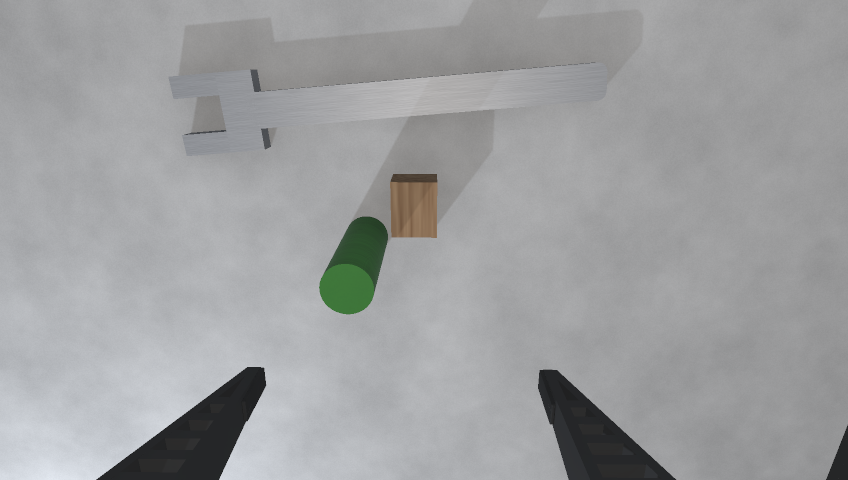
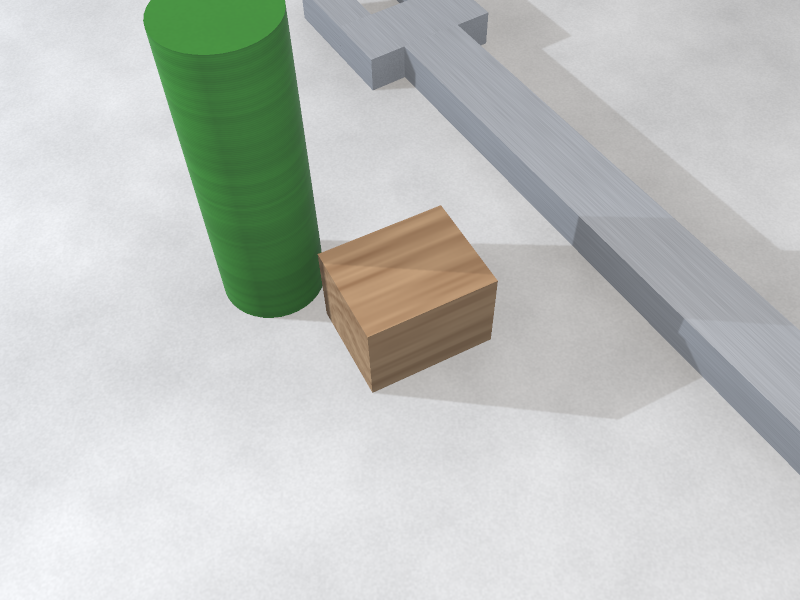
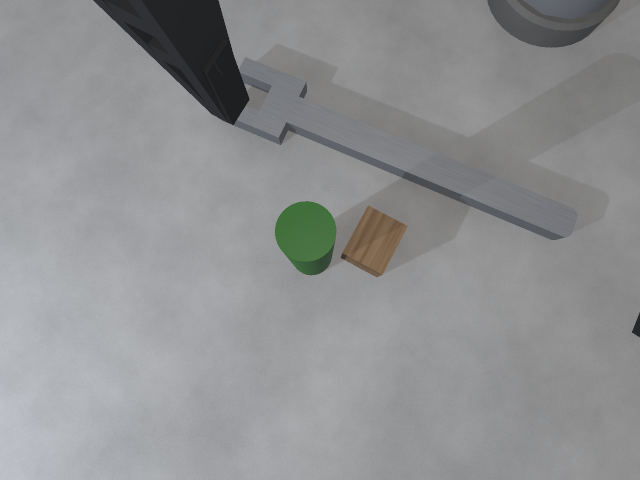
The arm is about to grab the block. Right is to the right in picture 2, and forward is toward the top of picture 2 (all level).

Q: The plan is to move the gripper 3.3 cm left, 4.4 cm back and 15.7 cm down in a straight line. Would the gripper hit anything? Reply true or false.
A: false
